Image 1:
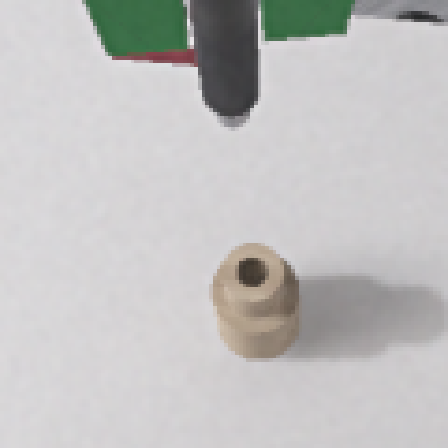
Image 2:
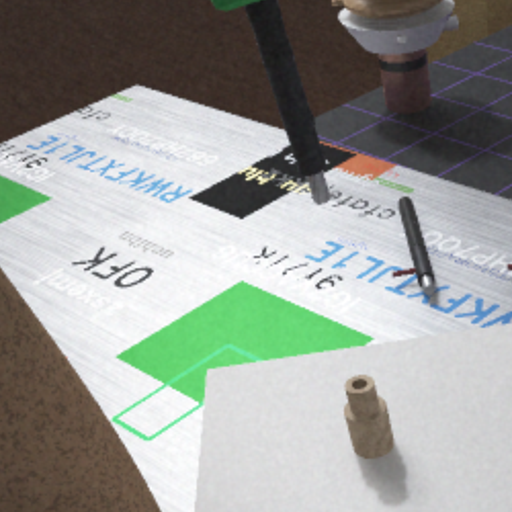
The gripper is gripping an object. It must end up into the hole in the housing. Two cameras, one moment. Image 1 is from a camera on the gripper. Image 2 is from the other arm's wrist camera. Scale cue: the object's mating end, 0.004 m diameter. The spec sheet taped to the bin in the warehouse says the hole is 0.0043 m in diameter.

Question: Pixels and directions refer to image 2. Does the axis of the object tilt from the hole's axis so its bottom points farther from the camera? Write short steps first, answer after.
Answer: If it were straight, the object would be seen about 67° from end-on
It's seen about 66° from end-on
Its back end leans 67 - 66 = 1° closer to the camera, so its bottom points farther from the camera
Answer: yes

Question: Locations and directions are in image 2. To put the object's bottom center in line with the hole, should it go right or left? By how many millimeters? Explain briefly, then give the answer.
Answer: Bottom at (322, 199), hole at (359, 384)
Gap along the axis ≈ 48.2 mm
Pushed straight in, it lands at (364, 382)
Its miss has a component of 5.0 px right
Scale that way ≈ 3.63 px/mm
Offset = 5.0 / 3.63 = 1.4 mm
Answer: 1.4 mm left

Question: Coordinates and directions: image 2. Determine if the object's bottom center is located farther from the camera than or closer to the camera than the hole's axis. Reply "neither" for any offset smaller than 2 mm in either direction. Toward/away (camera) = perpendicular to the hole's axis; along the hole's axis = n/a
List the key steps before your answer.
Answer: Image 2: bottom at (322, 199), hole at (359, 384)
Image 1: bottom at (232, 111), hole at (252, 271)
Let g be the gap along the axis, d the offset away from image 2's camera, and s the offset to the right in image 2
s ≈ 1.4 mm
In image 2 it looks 40.2 mm out along the axis: 0.83 g + 0.56 d = 40.2
In image 1 it looks 0.1 mm across the axis (right is positive): -0.98 d + 0.18 s = 0.1
Solving: g = 48.3 mm, d = 0.2 mm
Answer: neither
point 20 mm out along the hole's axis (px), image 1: (245, 217)
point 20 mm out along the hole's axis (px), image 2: (343, 316)
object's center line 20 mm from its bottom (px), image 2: (291, 101)
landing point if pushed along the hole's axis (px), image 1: (251, 262)

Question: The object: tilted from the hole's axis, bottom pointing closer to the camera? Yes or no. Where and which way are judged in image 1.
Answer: no

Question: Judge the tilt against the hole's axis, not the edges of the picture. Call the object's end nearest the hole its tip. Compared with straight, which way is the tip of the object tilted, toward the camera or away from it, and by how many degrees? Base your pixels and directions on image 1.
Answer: Away from the camera, 5°
